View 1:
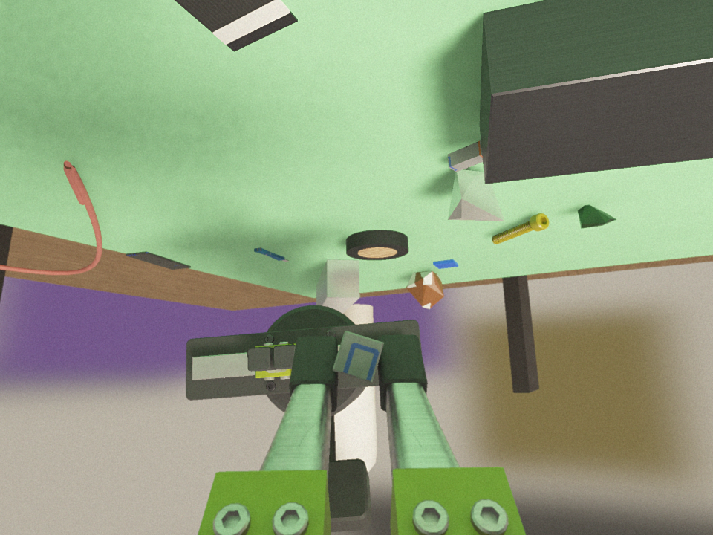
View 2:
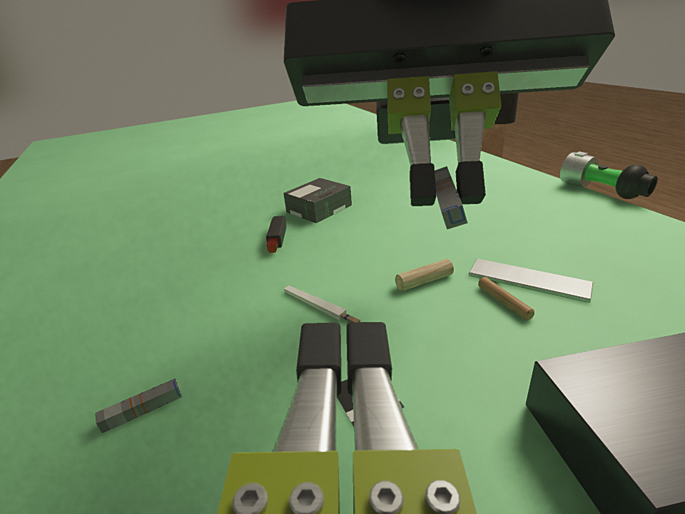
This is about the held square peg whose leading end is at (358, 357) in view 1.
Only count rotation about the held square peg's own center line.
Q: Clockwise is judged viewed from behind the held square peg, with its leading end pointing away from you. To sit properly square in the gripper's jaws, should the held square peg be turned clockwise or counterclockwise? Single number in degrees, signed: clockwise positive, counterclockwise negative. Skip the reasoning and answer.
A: -18
